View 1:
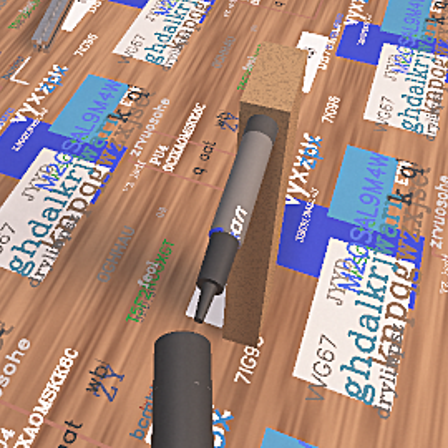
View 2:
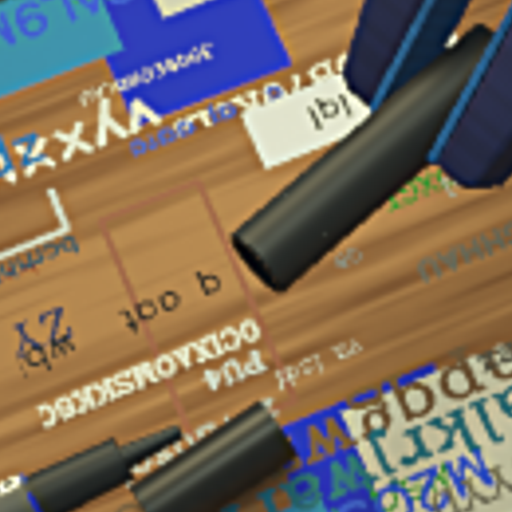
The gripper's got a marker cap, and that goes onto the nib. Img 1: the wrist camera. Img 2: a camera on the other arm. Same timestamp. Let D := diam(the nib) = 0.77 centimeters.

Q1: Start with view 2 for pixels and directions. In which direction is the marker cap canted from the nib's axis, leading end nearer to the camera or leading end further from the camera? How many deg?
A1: 10° nearer
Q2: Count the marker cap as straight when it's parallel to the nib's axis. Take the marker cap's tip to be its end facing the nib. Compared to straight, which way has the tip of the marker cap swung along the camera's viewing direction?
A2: Toward the camera
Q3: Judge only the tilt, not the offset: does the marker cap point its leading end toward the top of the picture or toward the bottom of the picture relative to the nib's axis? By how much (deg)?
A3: 15° down
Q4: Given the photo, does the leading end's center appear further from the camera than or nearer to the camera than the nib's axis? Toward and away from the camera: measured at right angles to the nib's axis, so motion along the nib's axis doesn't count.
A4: Nearer
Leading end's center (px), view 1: (182, 344)
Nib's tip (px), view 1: (198, 320)
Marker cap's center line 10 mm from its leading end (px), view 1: (182, 399)
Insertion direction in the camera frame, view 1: [0.31, -0.62, 0.72]
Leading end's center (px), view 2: (255, 265)
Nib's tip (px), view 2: (180, 431)
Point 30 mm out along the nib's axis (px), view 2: (363, 343)
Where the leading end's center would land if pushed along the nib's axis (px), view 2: (118, 329)
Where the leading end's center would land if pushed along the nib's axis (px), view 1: (213, 253)
